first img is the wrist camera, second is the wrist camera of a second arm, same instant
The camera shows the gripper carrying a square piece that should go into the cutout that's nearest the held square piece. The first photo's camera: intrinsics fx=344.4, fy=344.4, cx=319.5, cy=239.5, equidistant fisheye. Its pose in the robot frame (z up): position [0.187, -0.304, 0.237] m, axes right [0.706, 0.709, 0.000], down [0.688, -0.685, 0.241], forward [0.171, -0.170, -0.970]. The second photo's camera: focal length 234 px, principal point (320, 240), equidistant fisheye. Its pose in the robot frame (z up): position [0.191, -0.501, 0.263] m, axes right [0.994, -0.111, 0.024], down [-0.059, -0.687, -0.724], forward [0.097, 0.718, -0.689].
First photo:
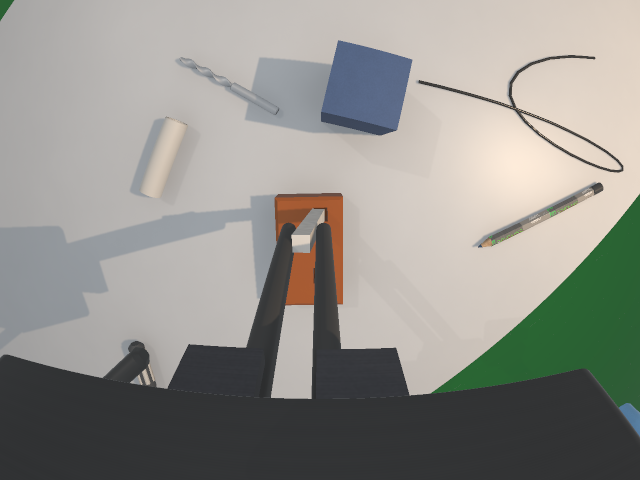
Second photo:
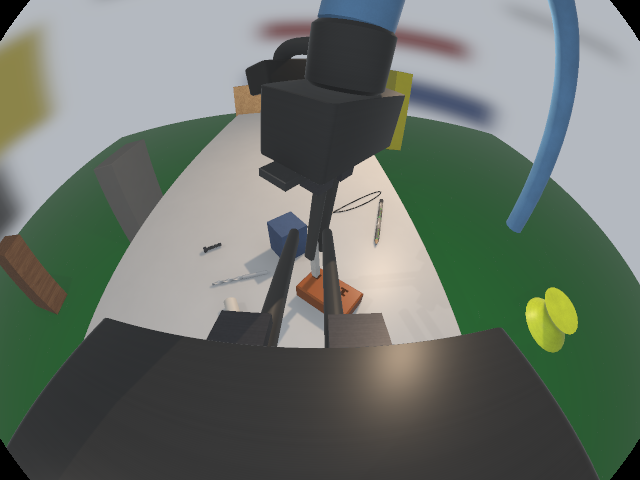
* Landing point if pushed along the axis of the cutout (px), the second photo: (316, 276)
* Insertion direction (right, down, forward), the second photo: [-0.02, 0.72, 0.69]
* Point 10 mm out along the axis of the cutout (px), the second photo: (317, 270)
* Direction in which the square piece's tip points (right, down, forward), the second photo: [0.04, 0.67, 0.74]
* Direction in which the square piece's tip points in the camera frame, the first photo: [0.10, -0.24, 0.97]
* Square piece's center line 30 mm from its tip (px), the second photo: (314, 259)
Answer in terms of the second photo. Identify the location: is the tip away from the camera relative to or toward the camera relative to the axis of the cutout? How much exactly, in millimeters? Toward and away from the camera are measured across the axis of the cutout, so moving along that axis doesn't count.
Toward, 0.7 mm
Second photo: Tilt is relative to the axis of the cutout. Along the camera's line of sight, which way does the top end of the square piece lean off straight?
Toward the camera
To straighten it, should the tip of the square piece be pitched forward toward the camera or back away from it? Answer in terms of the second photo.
The tip should be pitched forward toward the camera.
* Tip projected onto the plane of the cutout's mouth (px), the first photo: (318, 214)
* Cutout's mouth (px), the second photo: (316, 275)
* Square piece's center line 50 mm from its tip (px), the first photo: (306, 234)
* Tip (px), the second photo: (316, 274)
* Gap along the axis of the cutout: 3.1 mm
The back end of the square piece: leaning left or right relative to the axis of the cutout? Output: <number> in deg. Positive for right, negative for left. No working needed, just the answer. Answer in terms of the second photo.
-3.4
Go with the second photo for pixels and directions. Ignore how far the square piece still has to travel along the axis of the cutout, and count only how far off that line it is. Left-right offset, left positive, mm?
1.1 mm
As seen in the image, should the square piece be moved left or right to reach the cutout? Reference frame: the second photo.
Right
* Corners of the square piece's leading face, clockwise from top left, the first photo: (312, 208), (324, 208), (324, 221), (312, 220)
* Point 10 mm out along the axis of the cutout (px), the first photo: (320, 217)
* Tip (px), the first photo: (318, 214)
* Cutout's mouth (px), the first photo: (320, 214)
